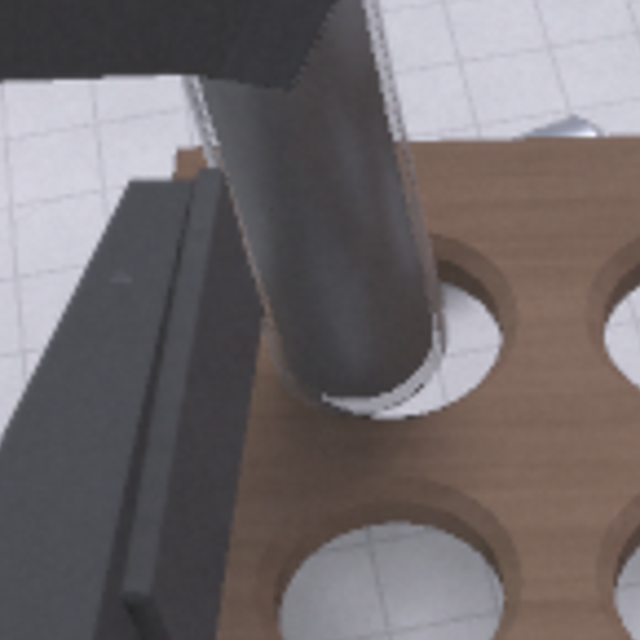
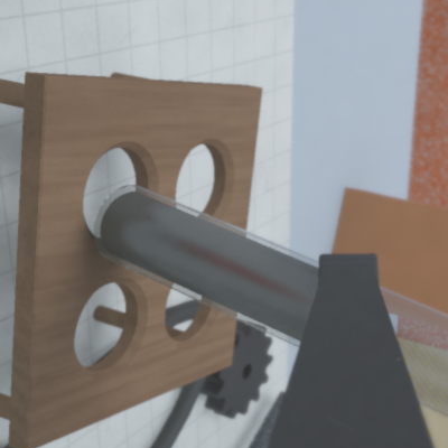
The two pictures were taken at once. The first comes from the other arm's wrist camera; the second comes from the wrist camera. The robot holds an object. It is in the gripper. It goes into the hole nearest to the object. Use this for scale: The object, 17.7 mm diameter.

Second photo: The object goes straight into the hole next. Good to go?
No. Swing the object's back end 7° toward the top of the picture, pivoting on its tip. Shift the object 5.5 mm toward the top of the picture and 1.7 mm away from the viewer. Then push it straight in.
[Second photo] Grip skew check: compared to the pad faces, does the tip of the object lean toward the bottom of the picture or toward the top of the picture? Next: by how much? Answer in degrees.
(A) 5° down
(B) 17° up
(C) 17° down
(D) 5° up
D
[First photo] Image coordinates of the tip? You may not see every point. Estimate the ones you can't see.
(360, 344)
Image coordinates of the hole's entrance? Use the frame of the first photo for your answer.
(394, 321)
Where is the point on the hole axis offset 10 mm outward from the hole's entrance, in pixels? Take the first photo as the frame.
(387, 256)
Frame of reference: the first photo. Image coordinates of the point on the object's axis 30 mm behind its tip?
(311, 160)
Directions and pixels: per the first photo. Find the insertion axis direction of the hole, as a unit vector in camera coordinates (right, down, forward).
[-0.05, 0.68, 0.73]
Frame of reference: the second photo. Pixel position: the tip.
(120, 221)
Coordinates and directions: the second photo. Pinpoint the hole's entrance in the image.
(123, 196)
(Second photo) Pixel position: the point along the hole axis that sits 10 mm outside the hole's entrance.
(158, 205)
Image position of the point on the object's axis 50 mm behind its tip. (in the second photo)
(302, 301)
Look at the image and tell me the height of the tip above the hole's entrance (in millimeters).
2.4 mm
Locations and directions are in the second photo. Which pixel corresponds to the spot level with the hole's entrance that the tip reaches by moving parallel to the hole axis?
(112, 218)
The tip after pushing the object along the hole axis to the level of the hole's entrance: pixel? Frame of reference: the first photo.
(362, 360)
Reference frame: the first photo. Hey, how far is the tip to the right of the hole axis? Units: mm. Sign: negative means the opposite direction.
-3.7
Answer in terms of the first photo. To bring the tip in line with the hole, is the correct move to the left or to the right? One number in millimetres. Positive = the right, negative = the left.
3.7
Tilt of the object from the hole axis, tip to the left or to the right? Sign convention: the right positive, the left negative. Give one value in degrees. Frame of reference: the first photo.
4
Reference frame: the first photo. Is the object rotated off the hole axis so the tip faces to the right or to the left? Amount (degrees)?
right, 4°
